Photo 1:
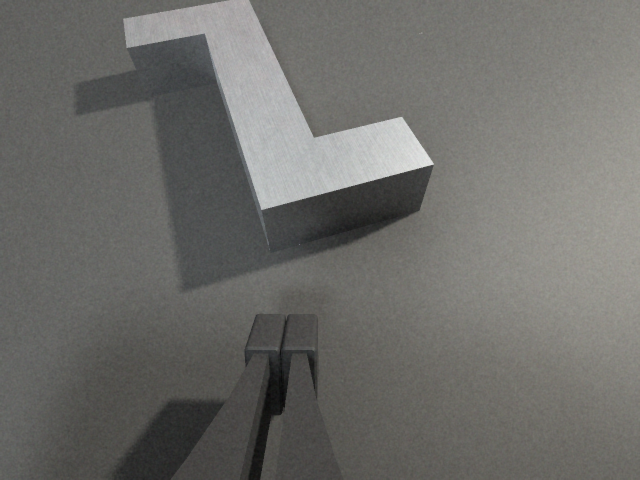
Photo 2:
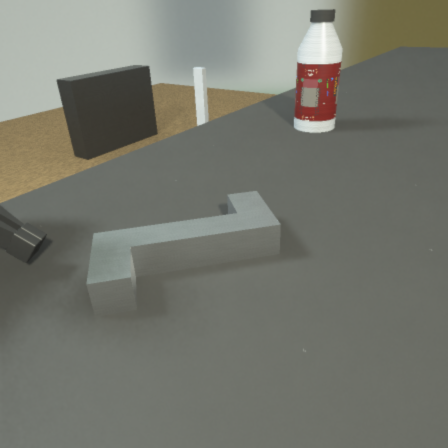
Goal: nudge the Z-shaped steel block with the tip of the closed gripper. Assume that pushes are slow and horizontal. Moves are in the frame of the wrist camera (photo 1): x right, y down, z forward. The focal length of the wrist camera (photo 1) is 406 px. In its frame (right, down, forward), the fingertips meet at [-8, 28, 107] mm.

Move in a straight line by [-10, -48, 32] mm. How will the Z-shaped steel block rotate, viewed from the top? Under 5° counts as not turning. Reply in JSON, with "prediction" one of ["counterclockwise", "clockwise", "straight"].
{"prediction": "straight"}
